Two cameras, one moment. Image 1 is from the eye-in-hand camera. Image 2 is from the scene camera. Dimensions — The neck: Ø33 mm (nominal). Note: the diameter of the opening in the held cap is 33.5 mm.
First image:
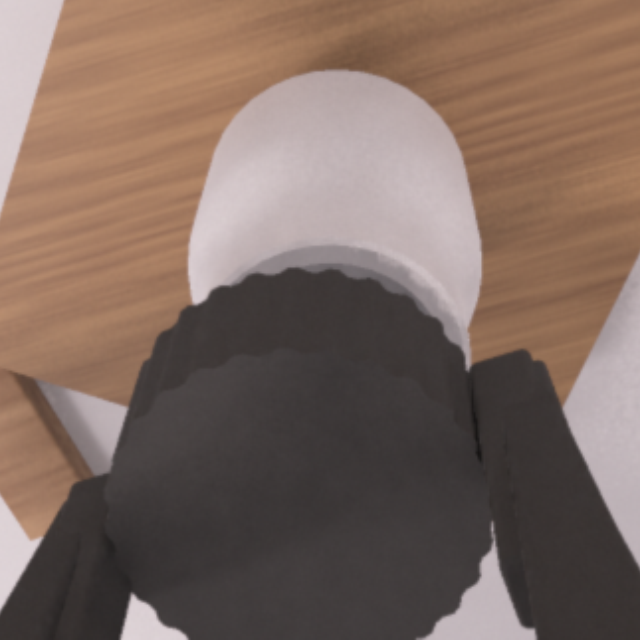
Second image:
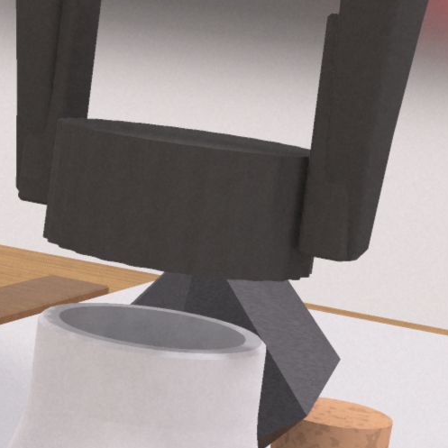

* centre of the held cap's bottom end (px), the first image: [307, 423]
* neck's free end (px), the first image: [331, 366]
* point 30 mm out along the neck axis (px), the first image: [325, 525]
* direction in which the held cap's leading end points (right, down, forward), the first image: [0.00, -0.37, 0.93]
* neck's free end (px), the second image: [152, 326]
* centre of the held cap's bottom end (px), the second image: [176, 252]
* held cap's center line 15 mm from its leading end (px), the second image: [190, 149]
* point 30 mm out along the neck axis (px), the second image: [177, 120]
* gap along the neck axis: 11.3 mm
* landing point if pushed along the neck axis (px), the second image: [166, 330]
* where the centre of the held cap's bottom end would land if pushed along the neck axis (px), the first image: [310, 371]

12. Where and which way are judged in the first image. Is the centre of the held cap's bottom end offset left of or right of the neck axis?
left

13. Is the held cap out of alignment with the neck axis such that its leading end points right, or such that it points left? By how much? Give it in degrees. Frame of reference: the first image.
0 degrees

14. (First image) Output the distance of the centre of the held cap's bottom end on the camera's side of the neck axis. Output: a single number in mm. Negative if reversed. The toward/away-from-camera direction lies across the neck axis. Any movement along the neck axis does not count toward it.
-0.7

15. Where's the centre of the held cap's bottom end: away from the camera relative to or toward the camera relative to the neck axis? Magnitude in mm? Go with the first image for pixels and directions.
away, 0.7 mm
